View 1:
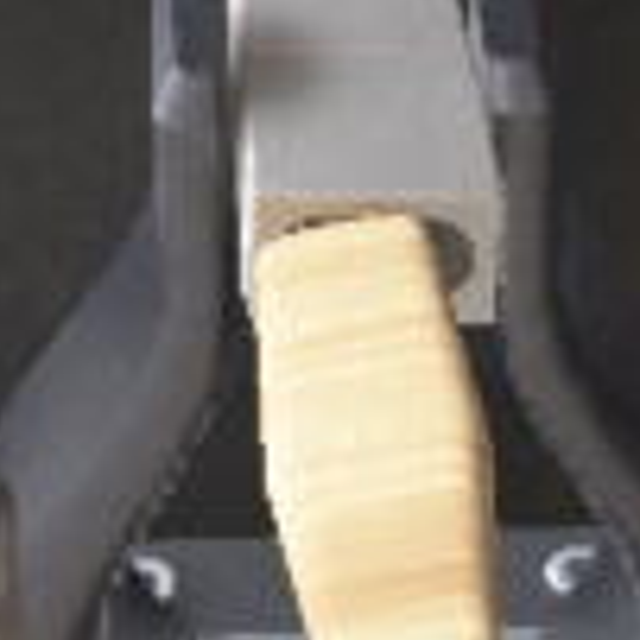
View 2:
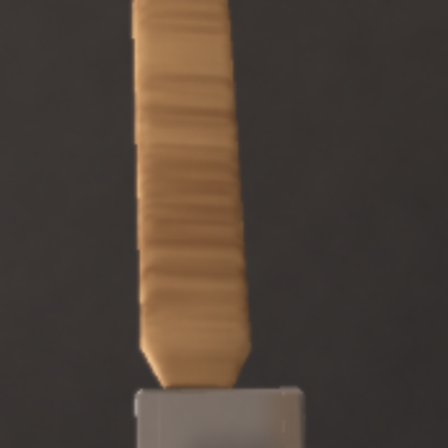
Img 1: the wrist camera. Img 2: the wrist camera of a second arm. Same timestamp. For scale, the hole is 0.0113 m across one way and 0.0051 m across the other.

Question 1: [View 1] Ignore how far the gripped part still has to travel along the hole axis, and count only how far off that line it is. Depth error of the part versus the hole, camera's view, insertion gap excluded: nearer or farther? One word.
nearer

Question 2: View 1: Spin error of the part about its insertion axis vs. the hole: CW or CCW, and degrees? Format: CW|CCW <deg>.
CCW 13

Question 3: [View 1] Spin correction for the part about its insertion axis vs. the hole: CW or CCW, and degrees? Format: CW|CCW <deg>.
CW 13

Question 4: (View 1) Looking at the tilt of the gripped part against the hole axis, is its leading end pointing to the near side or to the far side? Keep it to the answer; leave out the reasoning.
far side

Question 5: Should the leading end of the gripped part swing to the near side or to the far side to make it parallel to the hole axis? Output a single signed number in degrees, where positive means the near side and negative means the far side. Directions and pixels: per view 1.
14

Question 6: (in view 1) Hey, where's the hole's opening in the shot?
[376, 259]

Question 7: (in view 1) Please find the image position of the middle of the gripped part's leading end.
[342, 244]

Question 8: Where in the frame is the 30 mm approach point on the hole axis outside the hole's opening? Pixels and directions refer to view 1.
[421, 553]

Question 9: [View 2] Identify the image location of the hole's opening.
[220, 392]

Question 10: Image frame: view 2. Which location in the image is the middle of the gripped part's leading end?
[198, 389]

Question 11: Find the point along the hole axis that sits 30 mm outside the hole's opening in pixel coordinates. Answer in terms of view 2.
[212, 73]

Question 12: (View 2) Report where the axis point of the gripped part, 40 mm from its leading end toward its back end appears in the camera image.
[181, 23]

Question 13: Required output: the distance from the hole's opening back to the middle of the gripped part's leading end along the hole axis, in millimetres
0 mm

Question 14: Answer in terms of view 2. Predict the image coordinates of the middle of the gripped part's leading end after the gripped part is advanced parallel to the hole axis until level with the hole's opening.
[198, 394]

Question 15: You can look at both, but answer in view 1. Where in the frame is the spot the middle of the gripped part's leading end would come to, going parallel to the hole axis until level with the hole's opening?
[341, 240]

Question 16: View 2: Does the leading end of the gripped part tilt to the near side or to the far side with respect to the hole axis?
near side

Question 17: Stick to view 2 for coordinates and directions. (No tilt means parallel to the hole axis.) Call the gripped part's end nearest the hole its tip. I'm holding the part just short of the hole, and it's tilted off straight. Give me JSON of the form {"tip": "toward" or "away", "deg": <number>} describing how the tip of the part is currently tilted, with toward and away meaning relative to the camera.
{"tip": "toward", "deg": 14}

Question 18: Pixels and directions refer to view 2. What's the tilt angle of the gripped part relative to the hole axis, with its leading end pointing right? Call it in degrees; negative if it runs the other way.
1

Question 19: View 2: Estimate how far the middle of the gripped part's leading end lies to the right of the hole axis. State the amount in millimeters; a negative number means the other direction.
-2

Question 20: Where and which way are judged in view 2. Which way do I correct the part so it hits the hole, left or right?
right
